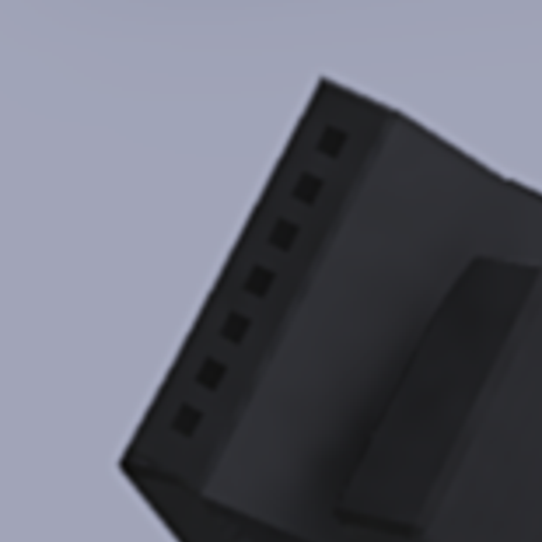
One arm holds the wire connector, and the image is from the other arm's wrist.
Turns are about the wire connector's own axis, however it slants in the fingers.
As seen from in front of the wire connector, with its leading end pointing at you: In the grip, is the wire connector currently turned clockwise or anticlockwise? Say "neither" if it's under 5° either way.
Clockwise
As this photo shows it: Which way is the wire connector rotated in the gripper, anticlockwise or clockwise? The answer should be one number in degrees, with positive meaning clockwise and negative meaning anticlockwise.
14
